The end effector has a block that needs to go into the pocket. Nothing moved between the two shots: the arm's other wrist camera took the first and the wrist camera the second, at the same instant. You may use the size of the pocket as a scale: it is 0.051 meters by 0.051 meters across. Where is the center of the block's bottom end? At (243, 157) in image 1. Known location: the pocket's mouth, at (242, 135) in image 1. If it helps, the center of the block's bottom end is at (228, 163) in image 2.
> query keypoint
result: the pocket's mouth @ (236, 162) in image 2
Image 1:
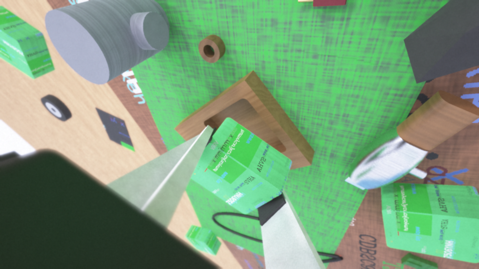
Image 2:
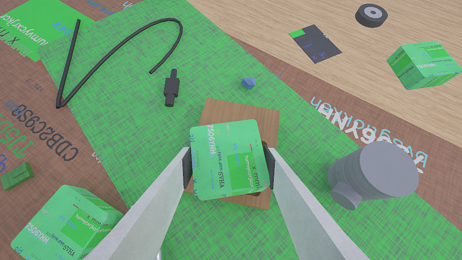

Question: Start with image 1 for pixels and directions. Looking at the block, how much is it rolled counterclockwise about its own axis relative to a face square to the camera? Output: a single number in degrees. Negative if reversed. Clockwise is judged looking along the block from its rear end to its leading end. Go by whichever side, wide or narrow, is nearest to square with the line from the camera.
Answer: -9
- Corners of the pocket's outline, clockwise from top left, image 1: (202, 122), (244, 96), (288, 150), (241, 164)

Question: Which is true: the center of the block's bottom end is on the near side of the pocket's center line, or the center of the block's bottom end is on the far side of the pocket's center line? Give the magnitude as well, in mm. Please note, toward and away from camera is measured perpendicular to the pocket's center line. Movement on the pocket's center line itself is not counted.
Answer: 5 mm to the near side

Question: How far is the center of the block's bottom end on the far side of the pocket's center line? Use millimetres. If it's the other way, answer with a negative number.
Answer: -5
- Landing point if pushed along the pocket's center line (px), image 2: (228, 169)
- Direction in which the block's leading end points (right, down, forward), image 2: [-0.01, 0.42, 0.91]
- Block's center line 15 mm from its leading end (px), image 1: (234, 173)

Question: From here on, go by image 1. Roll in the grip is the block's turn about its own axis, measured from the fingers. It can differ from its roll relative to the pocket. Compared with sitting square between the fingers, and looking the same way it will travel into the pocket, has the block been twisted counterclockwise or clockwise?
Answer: counterclockwise

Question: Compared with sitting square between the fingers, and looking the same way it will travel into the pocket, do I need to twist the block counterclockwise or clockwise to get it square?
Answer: clockwise

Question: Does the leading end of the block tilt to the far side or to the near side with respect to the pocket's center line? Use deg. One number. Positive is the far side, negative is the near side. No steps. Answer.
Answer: 0

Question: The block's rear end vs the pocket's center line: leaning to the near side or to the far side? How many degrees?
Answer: 0 deg

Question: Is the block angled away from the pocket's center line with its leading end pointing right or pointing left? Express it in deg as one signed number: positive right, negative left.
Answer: 0

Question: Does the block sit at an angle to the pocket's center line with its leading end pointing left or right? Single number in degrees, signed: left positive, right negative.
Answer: 0

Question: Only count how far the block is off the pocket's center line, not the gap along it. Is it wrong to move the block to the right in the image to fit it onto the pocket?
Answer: Yes

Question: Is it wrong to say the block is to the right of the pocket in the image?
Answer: No
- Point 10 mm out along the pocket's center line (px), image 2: (236, 159)
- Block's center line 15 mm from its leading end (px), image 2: (228, 158)
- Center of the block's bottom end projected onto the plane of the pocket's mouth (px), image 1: (254, 138)
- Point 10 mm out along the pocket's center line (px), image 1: (237, 144)

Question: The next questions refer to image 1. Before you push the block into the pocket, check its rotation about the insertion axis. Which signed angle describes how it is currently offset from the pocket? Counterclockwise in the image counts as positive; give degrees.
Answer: +20°

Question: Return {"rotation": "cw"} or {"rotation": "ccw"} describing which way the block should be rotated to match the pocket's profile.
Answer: {"rotation": "cw"}
